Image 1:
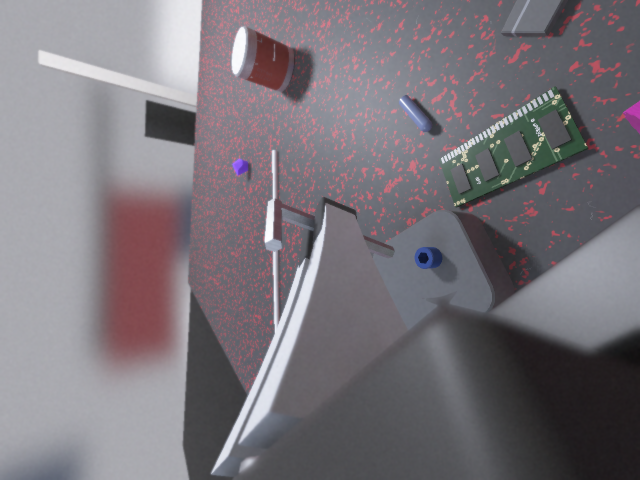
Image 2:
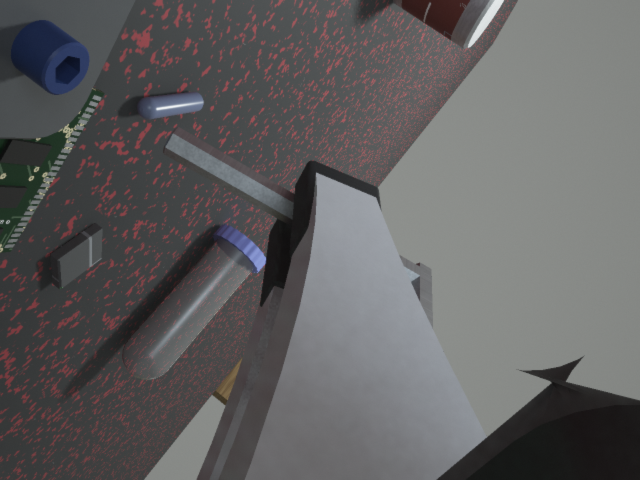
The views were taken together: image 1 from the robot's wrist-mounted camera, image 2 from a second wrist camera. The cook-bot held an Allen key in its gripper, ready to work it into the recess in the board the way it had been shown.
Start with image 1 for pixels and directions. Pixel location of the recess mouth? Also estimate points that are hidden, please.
[423, 258]

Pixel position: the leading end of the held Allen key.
[391, 252]

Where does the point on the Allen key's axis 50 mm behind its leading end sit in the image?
[288, 214]

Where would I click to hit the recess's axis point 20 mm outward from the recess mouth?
[396, 259]

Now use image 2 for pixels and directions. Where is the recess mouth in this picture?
[67, 70]

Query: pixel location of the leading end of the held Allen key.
[169, 139]

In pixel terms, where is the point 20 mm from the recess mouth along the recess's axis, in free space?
[151, 132]

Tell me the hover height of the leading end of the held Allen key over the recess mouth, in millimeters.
21.9 mm

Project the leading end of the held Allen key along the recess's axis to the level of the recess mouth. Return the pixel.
[79, 73]

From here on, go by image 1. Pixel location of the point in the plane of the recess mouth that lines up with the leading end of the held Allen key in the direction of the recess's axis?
[420, 251]

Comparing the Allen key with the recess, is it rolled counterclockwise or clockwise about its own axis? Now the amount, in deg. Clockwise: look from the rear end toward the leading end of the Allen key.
counterclockwise, 18°

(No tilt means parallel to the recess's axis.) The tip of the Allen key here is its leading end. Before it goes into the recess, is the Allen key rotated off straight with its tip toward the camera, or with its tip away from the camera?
It's rotated with its tip toward the camera.

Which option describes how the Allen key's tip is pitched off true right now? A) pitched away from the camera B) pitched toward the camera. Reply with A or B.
B

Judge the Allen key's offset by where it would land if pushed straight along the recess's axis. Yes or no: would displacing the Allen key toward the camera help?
Yes

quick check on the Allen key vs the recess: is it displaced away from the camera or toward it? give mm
away from the camera, 1.0 mm

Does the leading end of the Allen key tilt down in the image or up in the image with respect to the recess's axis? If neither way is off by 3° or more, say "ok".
down

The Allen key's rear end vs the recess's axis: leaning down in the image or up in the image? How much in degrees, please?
up, 18°
